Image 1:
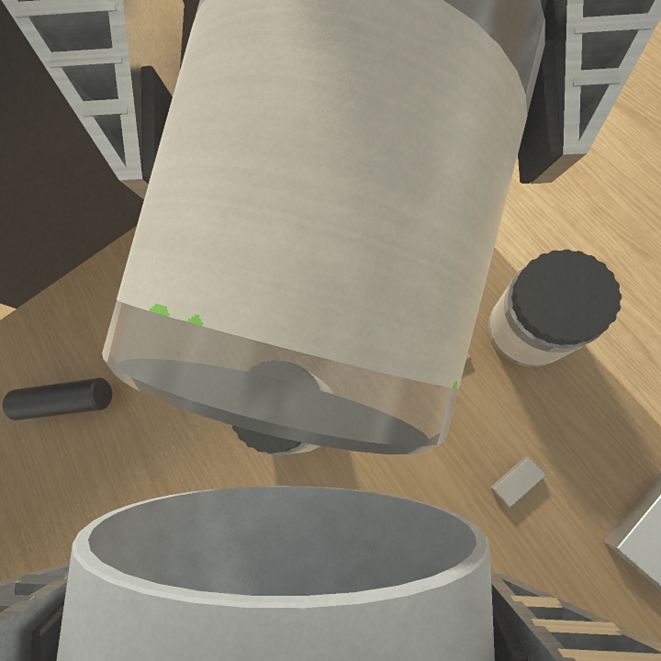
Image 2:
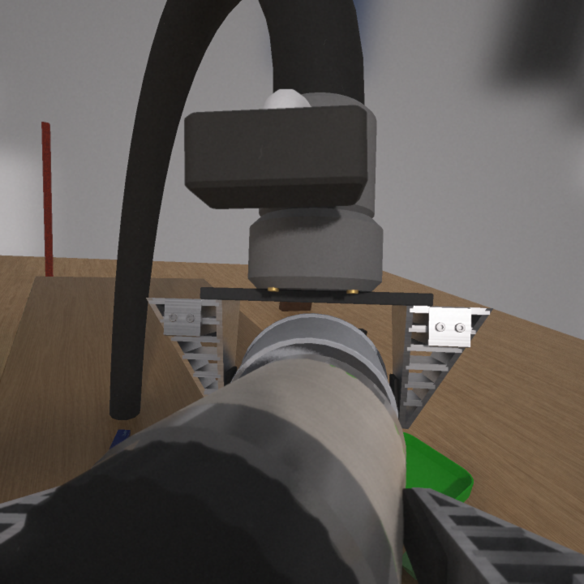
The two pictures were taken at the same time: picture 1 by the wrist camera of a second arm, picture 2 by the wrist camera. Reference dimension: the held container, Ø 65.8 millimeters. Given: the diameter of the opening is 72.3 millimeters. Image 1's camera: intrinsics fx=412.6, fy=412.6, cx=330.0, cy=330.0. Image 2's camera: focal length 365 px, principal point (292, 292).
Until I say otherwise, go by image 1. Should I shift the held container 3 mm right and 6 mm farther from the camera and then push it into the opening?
No. Tilt the held container's back end 12° left and 11° farther from the camera, pivoting on its leading end. Then make that move, and push it straight in.
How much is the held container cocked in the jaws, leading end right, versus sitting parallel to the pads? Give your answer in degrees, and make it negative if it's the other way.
-17
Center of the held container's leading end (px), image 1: (279, 397)
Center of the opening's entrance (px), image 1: (290, 518)
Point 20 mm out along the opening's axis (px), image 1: (294, 419)
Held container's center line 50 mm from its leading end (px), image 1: (342, 161)
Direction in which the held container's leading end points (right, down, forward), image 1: [-0.25, 0.97, -0.03]
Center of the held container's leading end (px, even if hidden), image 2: (312, 442)
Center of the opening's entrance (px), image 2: (308, 422)
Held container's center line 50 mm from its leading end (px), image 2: (256, 529)
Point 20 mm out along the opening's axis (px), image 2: (306, 450)
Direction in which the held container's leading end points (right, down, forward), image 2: [0.32, -0.02, 0.95]
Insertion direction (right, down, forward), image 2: [0.09, -0.18, 0.98]
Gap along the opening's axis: 24 mm
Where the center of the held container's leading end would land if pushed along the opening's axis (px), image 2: (314, 409)
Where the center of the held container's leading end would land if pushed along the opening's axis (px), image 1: (273, 526)
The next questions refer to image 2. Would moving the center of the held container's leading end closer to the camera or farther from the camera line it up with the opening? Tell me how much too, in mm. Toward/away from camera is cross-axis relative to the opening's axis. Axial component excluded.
Farther, 6 mm
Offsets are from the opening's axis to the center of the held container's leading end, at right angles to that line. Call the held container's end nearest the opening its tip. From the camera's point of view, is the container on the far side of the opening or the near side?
The near side
